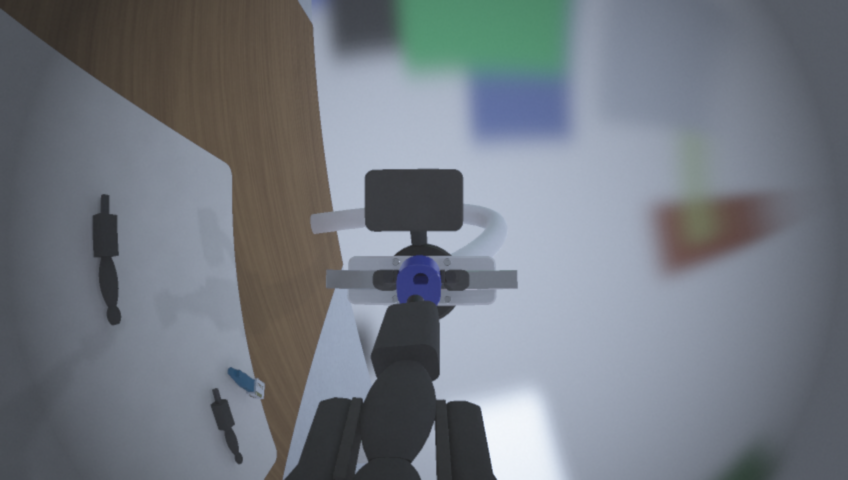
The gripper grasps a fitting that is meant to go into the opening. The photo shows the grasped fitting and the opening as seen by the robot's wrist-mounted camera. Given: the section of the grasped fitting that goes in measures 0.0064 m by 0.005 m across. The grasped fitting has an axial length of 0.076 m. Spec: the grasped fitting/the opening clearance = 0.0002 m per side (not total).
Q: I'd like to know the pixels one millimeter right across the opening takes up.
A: 2.3
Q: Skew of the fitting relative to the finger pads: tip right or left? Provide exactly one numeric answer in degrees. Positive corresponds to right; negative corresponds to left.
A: 3
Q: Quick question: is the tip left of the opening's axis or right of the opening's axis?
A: Left
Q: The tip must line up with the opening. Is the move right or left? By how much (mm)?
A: Right, 1.2 mm
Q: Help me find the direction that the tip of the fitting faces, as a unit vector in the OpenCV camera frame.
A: [0.04, -0.24, 0.97]
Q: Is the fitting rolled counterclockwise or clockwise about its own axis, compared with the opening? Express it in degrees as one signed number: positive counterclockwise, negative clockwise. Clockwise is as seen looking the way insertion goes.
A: 9
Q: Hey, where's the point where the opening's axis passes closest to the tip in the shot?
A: (418, 306)
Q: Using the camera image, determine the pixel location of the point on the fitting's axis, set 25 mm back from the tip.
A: (409, 341)
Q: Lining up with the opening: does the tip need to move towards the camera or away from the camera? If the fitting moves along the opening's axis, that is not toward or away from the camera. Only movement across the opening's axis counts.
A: Away
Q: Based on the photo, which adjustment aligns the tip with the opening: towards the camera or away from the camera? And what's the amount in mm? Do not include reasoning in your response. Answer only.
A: Away, 1.4 mm
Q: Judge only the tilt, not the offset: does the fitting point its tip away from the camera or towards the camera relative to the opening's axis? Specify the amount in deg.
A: Towards, 3°
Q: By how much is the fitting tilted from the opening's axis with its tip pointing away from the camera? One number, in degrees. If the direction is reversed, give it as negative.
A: -3
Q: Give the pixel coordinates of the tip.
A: (415, 302)
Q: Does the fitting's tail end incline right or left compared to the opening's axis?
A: Left
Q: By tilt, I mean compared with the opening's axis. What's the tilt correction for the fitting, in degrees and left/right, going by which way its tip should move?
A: 2° left
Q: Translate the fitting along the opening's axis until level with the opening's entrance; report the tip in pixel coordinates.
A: (418, 276)
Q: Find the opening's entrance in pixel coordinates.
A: (420, 280)
